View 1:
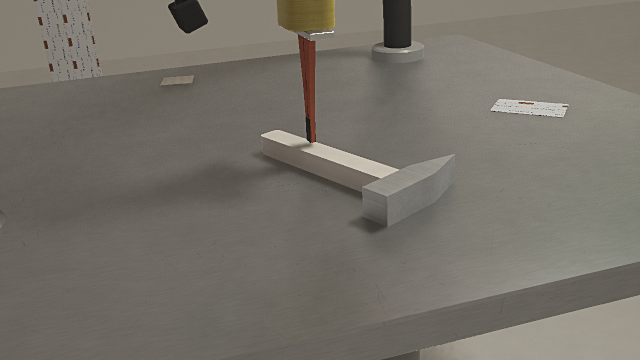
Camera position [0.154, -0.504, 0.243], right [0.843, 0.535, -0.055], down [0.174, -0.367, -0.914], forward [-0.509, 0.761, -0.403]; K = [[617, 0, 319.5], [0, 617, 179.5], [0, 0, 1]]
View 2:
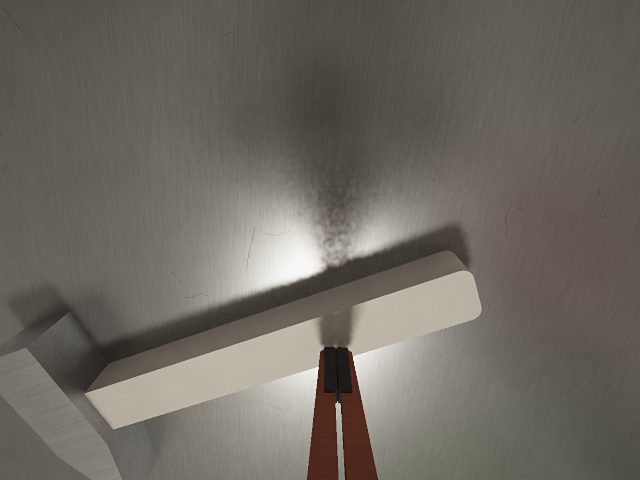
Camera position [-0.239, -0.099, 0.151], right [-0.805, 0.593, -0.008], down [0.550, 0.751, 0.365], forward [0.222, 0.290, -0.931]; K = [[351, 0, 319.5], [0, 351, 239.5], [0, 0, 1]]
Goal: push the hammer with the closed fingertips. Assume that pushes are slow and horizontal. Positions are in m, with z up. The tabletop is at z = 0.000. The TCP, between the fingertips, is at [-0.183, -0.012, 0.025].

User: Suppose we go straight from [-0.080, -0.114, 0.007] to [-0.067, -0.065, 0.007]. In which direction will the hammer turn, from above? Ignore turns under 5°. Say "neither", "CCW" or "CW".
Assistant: neither
